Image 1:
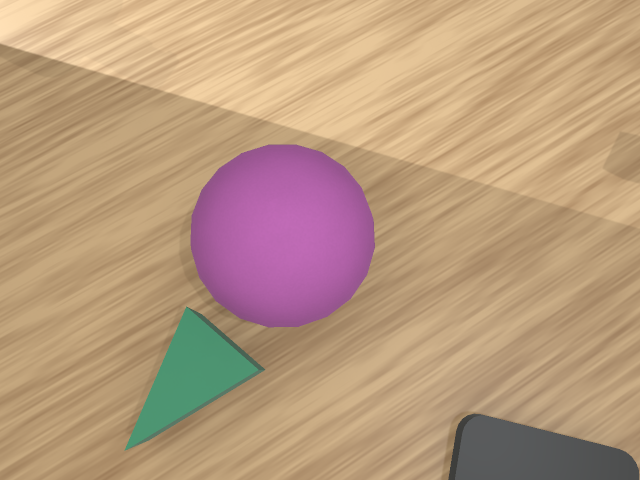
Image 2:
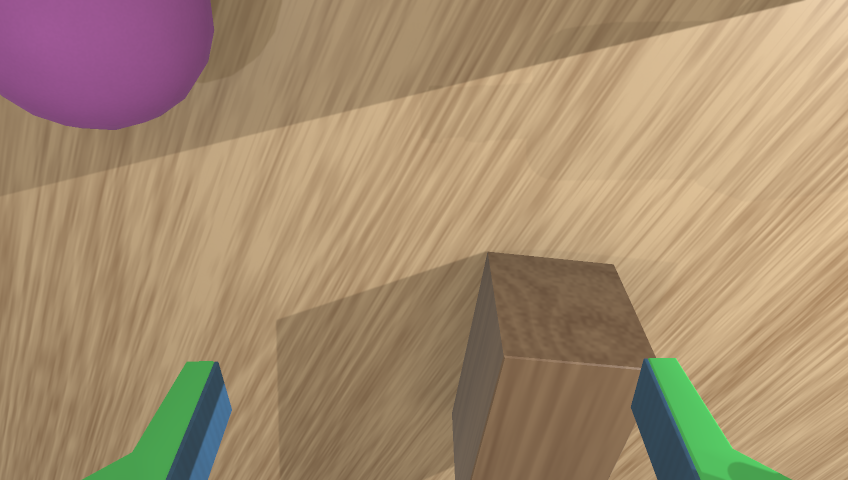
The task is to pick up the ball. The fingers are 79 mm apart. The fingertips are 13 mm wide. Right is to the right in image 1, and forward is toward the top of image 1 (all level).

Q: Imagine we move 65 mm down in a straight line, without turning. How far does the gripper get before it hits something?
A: All the way
